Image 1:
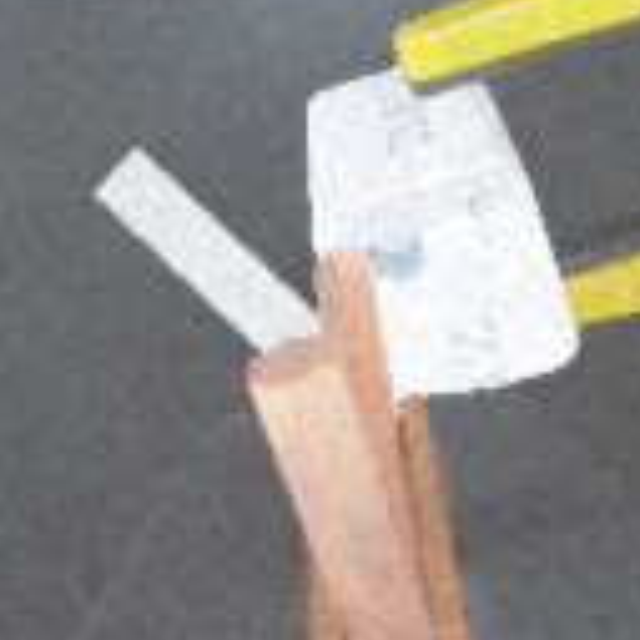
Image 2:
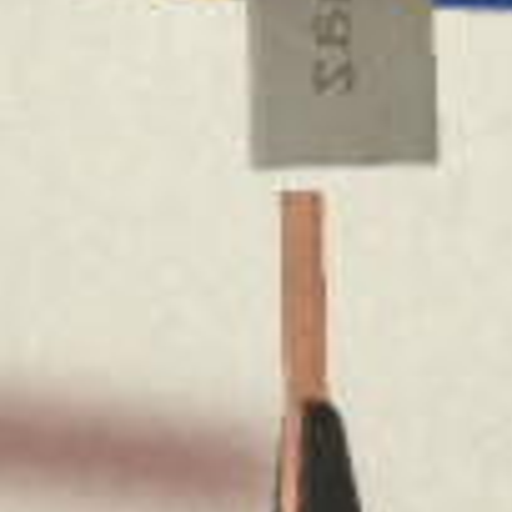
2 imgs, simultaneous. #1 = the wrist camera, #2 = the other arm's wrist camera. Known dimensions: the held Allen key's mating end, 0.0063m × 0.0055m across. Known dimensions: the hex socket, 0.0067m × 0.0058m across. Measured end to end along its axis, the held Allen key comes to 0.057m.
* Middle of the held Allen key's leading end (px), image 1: (344, 269)
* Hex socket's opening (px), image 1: (398, 255)
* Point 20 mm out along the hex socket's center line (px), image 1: (415, 346)
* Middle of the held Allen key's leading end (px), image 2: (301, 190)
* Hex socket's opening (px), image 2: (308, 170)
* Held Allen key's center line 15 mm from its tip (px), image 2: (303, 298)
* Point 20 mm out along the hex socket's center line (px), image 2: (312, 318)
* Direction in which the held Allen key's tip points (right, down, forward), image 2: [-0.02, -0.98, 0.17]
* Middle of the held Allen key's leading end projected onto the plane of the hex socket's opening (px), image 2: (300, 171)
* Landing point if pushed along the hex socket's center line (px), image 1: (343, 258)
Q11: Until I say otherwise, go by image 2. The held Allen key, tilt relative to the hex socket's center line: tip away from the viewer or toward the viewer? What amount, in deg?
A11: 1 degree away
